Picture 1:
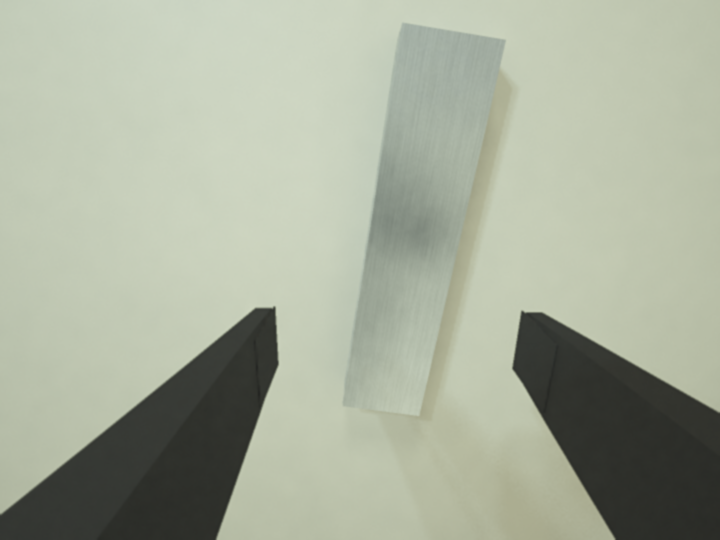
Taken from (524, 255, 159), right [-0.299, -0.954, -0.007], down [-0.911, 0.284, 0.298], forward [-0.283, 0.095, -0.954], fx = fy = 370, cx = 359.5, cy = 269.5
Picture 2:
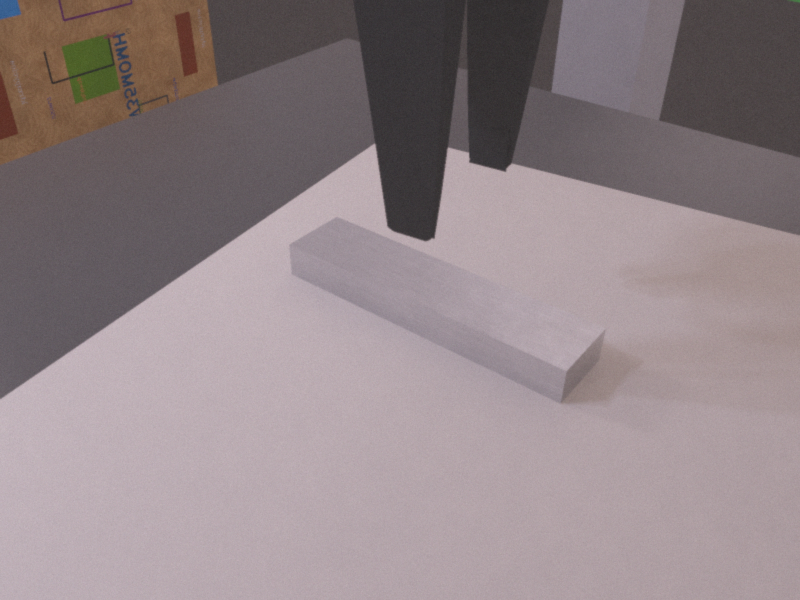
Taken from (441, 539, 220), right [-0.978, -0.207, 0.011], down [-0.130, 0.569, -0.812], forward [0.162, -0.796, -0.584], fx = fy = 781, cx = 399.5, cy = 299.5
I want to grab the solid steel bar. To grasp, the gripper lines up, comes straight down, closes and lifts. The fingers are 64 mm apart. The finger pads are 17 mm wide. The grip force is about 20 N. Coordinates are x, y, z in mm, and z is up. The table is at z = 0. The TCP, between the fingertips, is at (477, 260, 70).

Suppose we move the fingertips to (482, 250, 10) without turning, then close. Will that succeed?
Yes.

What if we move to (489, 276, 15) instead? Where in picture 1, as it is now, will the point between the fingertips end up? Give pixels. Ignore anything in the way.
(339, 258)

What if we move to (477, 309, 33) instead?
(263, 326)

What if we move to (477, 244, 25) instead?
(427, 270)

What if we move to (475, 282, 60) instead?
(325, 346)
